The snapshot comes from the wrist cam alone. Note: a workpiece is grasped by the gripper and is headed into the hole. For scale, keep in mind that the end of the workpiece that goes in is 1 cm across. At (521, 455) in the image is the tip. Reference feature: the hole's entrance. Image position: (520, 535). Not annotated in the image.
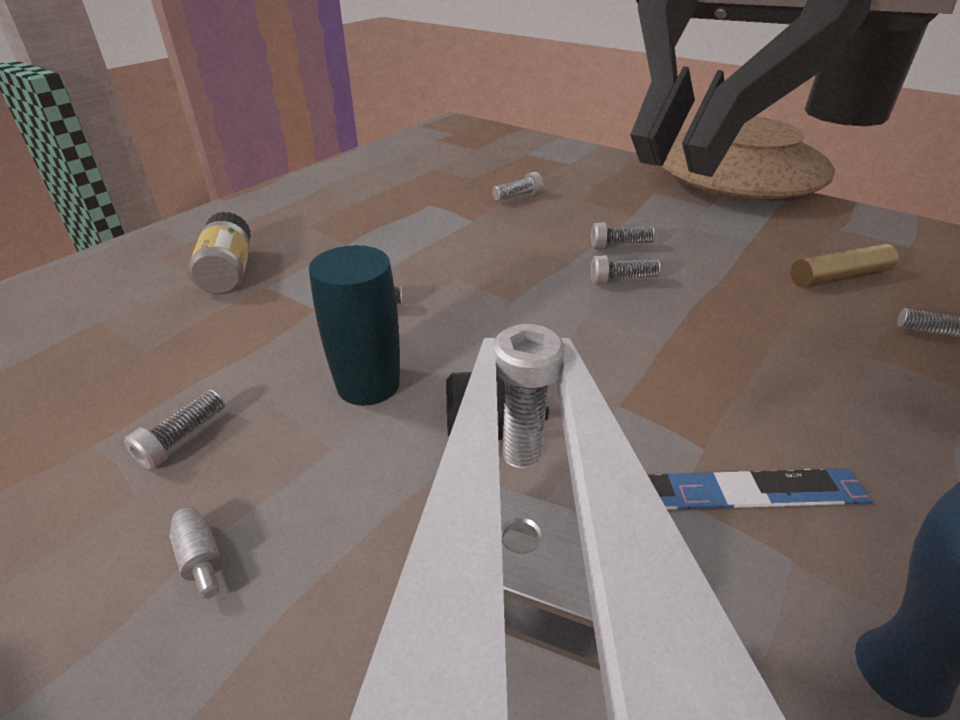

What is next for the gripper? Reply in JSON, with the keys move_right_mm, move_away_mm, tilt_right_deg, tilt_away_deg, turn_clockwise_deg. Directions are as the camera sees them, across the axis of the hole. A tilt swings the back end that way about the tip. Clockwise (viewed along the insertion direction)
{"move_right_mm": 1.2, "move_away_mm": 0.1, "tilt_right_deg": 0, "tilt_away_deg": 0, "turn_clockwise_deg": 0}
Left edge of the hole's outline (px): (502, 533)
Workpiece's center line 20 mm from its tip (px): (525, 396)
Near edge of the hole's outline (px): (519, 551)
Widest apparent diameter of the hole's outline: 36 px
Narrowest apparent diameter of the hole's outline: 31 px
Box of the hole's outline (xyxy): [502, 520, 538, 551]
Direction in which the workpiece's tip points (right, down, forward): [0.00, 0.78, 0.62]
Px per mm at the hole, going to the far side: 2.9
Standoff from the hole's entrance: 34.4 mm
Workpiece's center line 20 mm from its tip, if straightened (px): (525, 396)
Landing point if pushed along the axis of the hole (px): (516, 535)
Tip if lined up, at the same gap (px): (526, 455)
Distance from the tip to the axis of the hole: 1.2 mm
